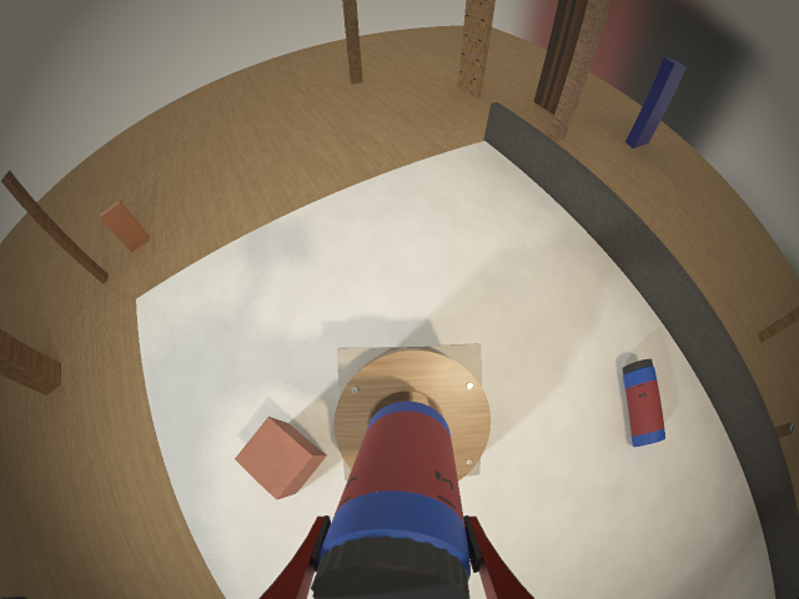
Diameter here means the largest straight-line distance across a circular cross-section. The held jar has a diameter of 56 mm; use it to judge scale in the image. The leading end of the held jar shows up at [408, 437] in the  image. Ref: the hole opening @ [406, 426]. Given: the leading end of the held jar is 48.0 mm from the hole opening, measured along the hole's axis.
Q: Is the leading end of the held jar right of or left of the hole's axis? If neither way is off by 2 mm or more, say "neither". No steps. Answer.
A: neither

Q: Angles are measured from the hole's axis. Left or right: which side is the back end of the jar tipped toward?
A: Left

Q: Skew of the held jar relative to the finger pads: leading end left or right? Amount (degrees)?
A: 5 degrees right

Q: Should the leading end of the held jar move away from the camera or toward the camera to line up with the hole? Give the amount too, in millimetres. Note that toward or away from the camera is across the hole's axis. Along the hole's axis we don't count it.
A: 7.0 mm away

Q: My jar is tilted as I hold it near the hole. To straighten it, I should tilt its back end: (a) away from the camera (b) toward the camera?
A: b

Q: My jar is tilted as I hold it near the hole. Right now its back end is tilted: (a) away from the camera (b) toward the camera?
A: a
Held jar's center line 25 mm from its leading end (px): [406, 457]
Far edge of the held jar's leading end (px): [412, 468]
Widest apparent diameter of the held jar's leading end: 77 px
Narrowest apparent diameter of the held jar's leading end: 65 px
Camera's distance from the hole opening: 26.4 cm
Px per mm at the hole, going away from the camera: 1.1
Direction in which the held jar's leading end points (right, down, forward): [0.08, -0.06, 1.00]
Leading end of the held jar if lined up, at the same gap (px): [408, 447]
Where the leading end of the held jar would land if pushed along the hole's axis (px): [406, 418]
